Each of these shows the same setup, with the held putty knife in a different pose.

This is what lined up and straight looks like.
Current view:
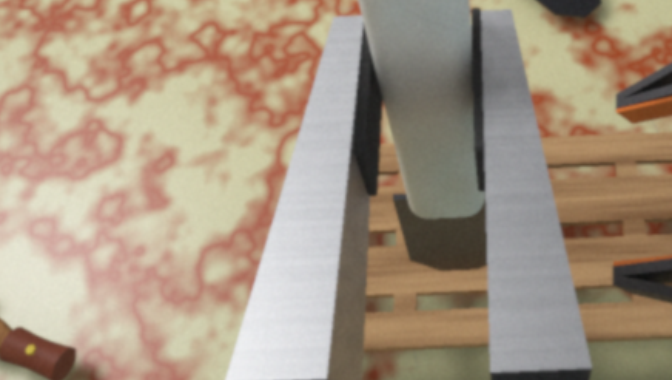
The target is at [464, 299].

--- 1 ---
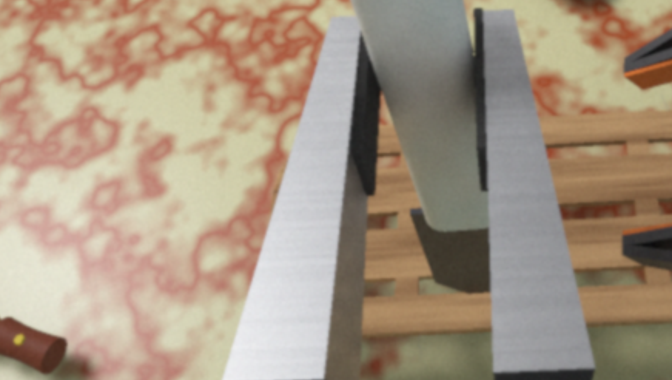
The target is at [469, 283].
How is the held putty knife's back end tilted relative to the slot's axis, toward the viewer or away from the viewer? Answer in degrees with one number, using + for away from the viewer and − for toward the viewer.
3
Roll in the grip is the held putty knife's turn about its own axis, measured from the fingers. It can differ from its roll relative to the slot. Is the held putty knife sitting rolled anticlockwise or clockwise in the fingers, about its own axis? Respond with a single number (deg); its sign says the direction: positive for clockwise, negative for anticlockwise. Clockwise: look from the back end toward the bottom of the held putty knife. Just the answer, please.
0

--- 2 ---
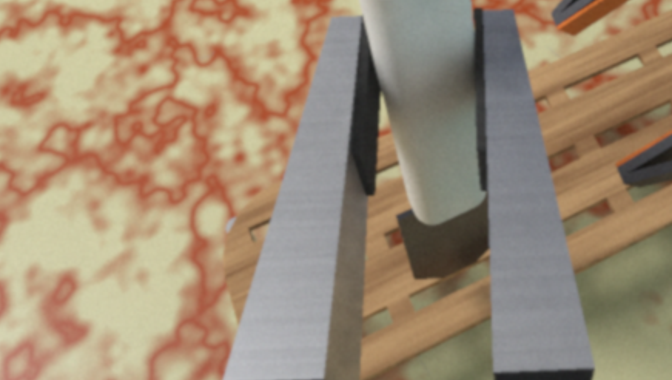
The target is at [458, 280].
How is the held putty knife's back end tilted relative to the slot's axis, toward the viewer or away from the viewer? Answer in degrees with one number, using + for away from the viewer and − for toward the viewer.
0
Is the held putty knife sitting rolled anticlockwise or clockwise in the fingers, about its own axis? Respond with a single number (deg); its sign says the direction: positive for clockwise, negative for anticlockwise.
-24

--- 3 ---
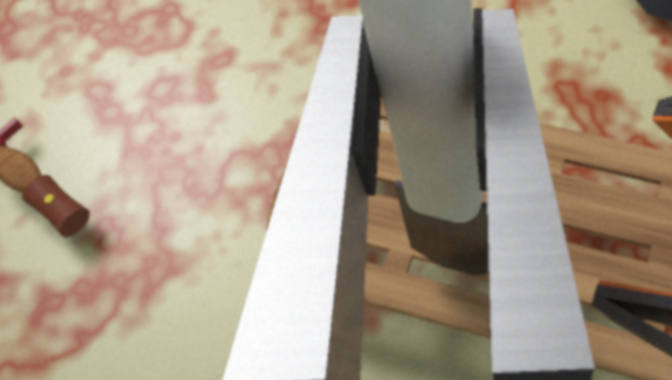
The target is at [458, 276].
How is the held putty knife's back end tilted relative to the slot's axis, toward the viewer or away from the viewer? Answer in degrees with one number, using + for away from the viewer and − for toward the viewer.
0
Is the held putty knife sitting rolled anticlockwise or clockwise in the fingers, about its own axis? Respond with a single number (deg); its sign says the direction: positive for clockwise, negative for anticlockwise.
17

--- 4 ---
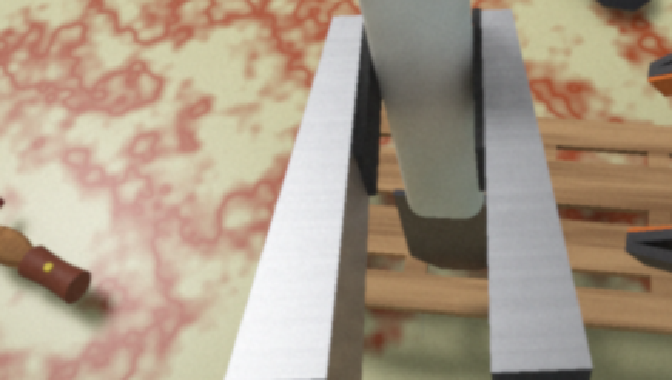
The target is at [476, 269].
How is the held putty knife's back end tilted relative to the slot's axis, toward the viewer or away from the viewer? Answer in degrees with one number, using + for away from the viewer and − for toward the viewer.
-2
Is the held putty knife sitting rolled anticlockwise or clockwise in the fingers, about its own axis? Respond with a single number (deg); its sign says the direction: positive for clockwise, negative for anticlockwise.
5

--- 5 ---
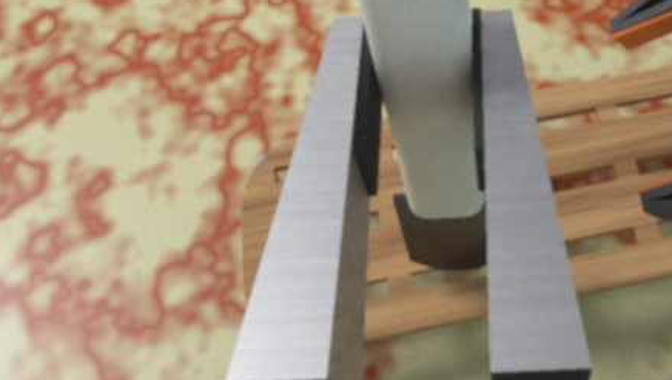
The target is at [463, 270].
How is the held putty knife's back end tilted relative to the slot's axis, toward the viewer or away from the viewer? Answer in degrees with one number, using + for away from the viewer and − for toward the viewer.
-1
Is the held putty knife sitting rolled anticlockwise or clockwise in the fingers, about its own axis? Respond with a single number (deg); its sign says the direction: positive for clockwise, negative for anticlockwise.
0
